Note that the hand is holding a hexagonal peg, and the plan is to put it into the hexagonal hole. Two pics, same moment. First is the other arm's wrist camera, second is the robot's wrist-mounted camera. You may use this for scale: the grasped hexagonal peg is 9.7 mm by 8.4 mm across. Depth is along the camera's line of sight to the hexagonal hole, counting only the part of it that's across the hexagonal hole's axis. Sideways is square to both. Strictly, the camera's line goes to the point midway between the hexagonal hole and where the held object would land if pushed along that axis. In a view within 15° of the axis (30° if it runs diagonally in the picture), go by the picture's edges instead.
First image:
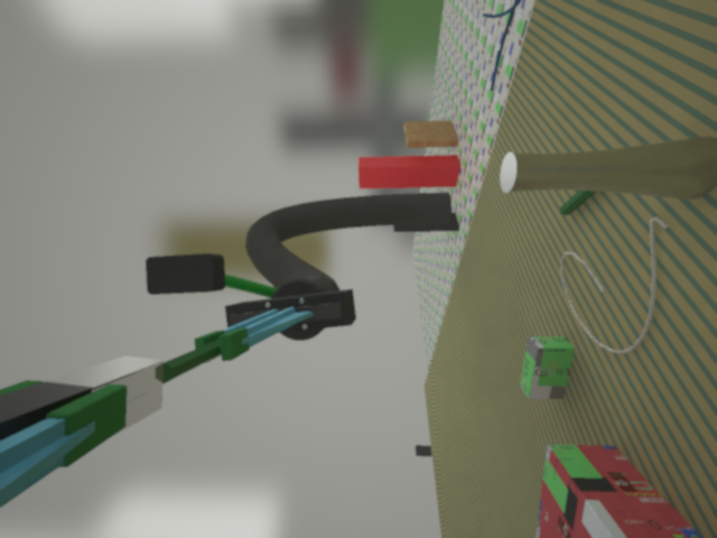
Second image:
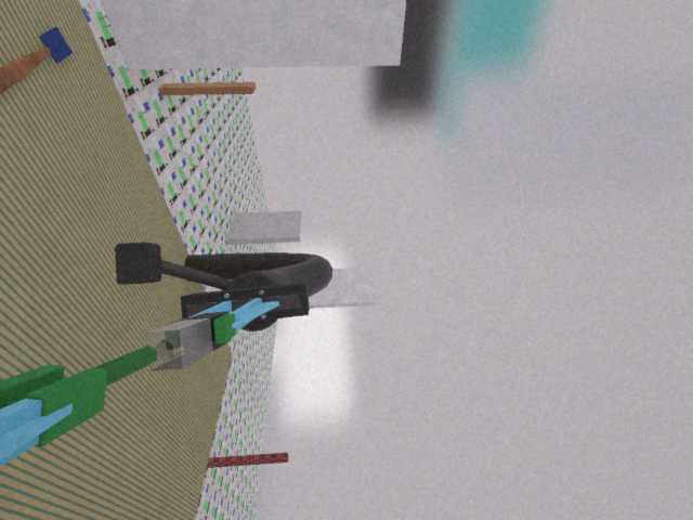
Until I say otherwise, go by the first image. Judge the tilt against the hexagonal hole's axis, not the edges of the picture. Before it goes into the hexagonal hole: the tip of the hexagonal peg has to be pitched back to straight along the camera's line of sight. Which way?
Away from the lens
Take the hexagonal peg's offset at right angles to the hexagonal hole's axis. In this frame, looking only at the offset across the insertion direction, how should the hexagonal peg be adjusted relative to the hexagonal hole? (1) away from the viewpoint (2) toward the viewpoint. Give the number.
1
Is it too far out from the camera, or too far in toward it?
Too far in toward the camera, 2 mm.
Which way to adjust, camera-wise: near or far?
Far.
